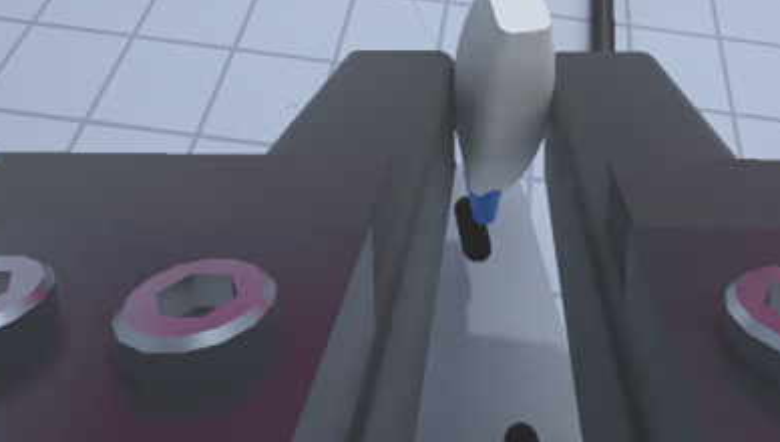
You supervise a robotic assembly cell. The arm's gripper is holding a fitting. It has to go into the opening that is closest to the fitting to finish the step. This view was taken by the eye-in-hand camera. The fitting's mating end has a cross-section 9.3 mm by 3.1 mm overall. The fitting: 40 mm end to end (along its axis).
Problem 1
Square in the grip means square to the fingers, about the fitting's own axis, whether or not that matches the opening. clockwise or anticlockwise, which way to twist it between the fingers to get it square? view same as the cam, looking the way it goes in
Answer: clockwise
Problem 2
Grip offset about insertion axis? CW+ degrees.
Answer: -14.2°
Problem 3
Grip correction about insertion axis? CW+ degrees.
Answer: +14.2°
